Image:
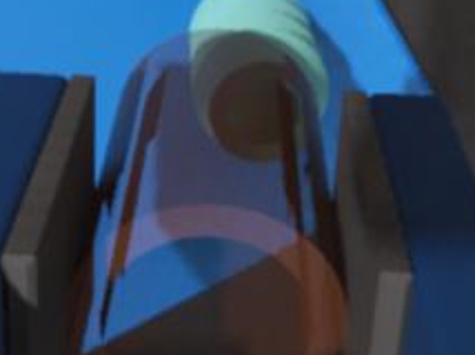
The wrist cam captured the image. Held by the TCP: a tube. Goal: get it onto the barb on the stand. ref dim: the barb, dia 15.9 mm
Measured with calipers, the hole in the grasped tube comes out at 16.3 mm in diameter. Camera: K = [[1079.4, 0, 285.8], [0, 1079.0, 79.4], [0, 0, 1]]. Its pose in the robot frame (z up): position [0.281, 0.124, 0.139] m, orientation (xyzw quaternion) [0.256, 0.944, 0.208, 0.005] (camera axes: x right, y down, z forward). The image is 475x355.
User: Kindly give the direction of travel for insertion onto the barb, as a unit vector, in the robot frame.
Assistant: [0.00, 0.00, -1.00]
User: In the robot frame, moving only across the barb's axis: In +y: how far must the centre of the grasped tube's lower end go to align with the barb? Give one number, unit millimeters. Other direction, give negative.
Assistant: 3
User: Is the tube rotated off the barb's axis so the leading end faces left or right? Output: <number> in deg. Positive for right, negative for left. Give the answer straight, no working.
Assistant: 3
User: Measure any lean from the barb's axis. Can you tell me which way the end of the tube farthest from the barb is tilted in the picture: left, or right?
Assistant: Left
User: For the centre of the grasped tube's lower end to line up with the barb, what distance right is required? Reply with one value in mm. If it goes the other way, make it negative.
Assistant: 5
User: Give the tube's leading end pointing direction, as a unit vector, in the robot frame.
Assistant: [-0.05, 0.04, -1.00]
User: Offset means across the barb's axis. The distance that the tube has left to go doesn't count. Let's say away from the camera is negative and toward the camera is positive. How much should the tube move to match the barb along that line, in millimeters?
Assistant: -1 mm
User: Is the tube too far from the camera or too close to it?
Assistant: Too close to the camera, by 1 mm.
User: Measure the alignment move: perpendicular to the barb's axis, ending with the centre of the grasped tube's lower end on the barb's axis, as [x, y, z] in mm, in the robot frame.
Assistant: [-4.3, 3.0, 0.0]
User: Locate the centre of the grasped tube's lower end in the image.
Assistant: (218, 121)
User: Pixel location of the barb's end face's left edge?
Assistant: (209, 120)
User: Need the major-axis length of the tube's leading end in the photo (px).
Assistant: 201 px
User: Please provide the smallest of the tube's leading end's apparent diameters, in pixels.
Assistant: 180 px
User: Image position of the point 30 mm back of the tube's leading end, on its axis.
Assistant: (209, 277)
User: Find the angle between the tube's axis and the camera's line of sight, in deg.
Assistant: 25 degrees
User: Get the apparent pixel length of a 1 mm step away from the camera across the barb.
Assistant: 8.2
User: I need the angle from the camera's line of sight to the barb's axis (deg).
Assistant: 25 degrees
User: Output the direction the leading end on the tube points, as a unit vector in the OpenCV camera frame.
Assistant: [-0.03, -0.39, 0.92]
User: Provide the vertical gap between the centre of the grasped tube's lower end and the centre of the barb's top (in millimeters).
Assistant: 3 mm
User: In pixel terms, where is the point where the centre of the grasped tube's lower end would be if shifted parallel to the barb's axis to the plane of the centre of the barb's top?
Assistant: (217, 110)
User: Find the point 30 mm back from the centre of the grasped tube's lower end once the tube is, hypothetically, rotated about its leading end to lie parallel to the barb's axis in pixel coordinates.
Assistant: (232, 278)
